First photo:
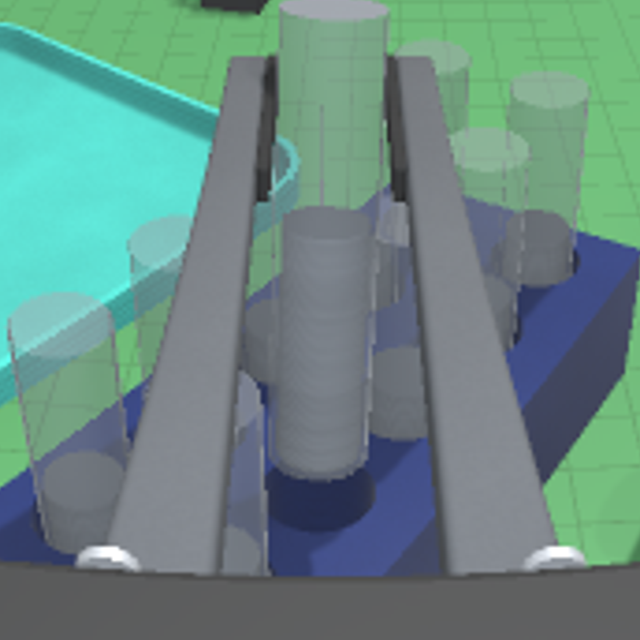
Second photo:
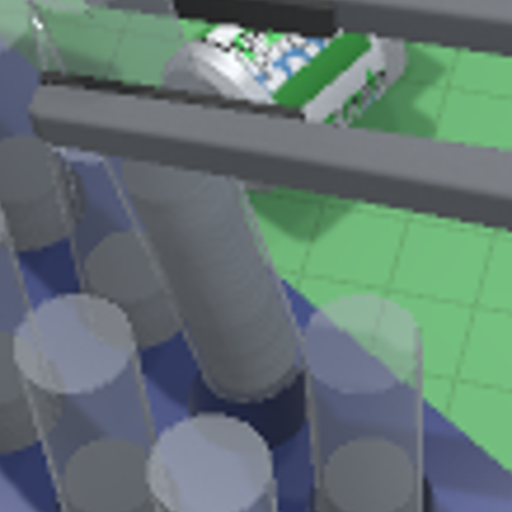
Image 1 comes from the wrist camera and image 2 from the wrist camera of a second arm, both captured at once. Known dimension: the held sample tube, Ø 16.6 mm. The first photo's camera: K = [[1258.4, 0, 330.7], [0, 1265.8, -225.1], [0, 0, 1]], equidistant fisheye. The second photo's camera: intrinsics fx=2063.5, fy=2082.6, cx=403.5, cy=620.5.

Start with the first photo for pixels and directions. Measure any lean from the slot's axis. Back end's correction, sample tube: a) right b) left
b
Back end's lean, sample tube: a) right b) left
a
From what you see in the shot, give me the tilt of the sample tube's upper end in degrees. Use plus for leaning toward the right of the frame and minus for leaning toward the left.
2.2°
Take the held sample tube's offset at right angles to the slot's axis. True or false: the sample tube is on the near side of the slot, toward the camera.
True
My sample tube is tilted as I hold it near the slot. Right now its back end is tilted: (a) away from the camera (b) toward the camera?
a
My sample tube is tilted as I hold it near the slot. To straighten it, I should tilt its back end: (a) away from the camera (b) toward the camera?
b
